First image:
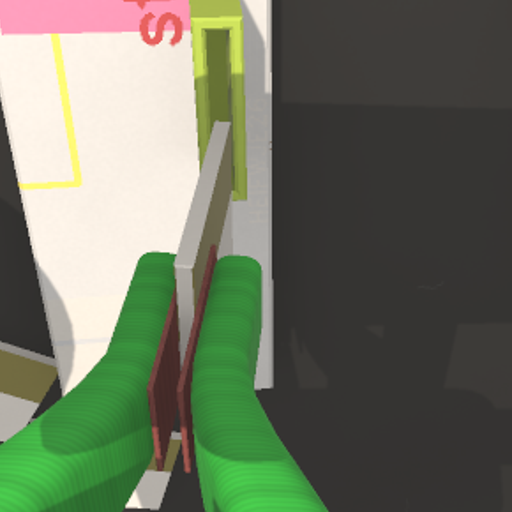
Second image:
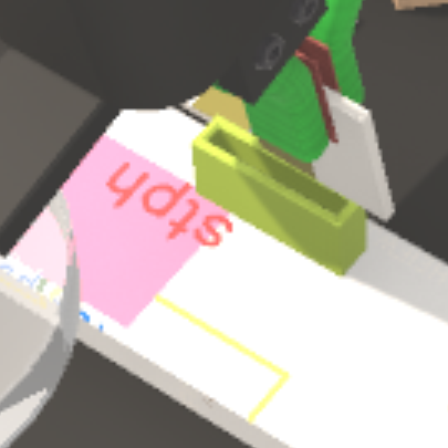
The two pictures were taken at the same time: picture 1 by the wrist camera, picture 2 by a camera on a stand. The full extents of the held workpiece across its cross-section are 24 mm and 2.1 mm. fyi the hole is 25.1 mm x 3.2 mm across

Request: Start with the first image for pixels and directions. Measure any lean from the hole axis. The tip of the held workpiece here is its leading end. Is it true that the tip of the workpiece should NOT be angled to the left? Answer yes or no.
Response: no

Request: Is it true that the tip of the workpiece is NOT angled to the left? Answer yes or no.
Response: yes

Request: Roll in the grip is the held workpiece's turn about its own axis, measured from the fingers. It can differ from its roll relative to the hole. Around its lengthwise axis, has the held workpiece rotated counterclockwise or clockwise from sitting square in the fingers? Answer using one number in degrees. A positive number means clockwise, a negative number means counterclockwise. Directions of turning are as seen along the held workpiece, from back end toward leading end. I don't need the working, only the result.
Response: +1

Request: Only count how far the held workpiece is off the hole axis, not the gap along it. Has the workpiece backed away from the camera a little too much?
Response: Yes

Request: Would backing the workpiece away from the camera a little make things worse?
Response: Yes

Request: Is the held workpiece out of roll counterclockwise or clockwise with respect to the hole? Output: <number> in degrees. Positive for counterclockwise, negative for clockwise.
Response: -1

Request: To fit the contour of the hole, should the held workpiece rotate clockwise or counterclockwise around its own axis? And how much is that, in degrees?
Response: 1° counterclockwise
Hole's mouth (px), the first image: [221, 117]
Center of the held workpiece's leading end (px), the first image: [224, 195]
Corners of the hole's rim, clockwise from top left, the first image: [205, 31], [229, 31], [235, 192], [213, 193]
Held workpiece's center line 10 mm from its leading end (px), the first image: [215, 236]
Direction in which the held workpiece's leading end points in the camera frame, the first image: [0.02, -0.59, 0.81]
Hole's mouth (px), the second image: [277, 168]
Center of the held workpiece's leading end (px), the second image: [327, 179]
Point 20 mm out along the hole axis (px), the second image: [271, 89]
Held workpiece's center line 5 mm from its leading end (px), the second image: [322, 164]
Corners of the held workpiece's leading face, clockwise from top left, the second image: [269, 137], [394, 211], [386, 222], [261, 147]
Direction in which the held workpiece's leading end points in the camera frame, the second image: [0.13, 0.53, 0.84]
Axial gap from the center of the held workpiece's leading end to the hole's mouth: 5.1 mm
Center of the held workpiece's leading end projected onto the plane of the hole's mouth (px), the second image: [328, 198]
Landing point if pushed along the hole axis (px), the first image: [222, 177]

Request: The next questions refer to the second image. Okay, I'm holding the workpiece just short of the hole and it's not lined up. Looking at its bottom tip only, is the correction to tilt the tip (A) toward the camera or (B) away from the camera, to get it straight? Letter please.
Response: A

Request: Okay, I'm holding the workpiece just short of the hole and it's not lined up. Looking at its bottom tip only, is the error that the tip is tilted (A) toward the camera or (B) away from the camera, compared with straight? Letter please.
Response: B
